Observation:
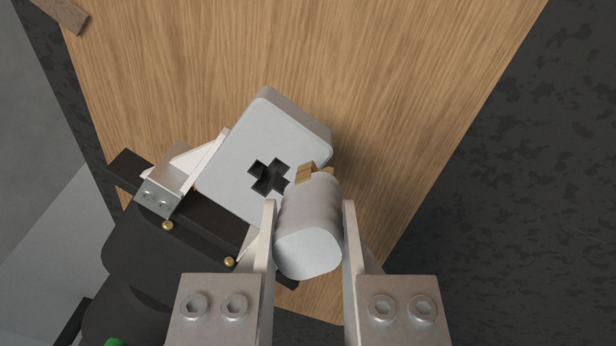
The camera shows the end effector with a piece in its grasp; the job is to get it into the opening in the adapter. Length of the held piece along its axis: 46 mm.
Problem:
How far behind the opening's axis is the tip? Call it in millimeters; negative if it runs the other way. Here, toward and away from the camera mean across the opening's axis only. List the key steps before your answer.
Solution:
Tip at [316, 176], opening at [270, 177]
Gap along the axis ≈ 16.4 mm
Pushed straight in, it lands at [317, 156]
Its miss has a component of 29.9 px toward the viewer
Scale that way ≈ 2.23 px/mm
Offset = 29.9 / 2.23 = 13.4 mm
So: -13.4
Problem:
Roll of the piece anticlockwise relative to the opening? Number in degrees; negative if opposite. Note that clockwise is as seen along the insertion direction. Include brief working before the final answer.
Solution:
Across its tip, its midline runs from [301, 182] to [330, 170]
Matched to the opening, that would run from [306, 187] to [325, 165]
So it's rolled about 27° clockwise
So: -27
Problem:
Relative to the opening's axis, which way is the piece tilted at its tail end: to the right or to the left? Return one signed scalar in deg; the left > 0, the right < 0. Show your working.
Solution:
Tip at [316, 176]
30 mm back along its center line: [310, 221]
If it were straight, that would be at [311, 225]
The difference has a component of 2.1 px to the left
At about 3.45 px/mm, that's 2.1 / 3.45 = 0.6 mm
Its tail end leans asin(0.6 / 30) = 1° that way, so its tip points to the right
So: +1
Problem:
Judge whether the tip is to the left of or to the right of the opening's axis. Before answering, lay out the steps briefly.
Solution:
Tip at [316, 176], opening at [270, 177]
Gap along the axis ≈ 16.4 mm
Pushed straight in, it lands at [317, 156]
Its miss has a component of 42.5 px to the right
Scale that way ≈ 2.52 px/mm
Offset = 42.5 / 2.52 = 16.9 mm
So: right
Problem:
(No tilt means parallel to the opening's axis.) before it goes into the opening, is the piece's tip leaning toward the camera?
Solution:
no
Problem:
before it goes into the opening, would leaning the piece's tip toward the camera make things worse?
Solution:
no
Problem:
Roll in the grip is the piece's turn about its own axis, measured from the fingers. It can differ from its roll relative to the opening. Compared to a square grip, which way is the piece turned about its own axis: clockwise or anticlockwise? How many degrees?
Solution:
26° anticlockwise
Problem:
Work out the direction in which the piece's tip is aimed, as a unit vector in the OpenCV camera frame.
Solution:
[0.07, -0.41, 0.91]
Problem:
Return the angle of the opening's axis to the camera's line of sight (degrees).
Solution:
30
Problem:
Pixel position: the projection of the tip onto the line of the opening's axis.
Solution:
[264, 199]
